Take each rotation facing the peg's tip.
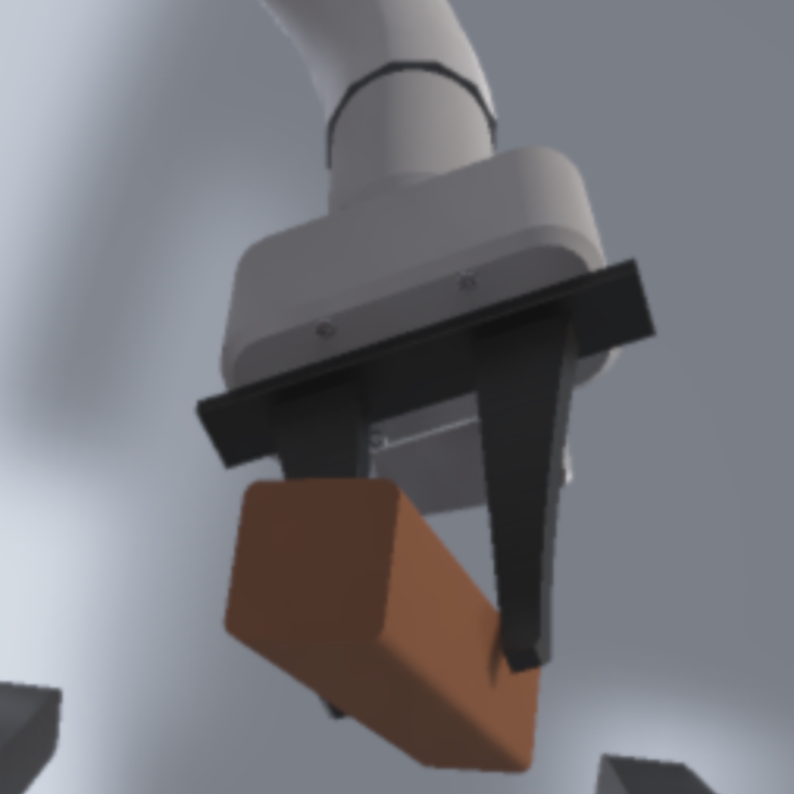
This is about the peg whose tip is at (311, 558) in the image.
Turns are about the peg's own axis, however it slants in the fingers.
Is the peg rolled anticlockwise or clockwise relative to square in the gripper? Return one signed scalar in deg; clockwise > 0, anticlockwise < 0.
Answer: 17
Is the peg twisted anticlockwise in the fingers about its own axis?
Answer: no
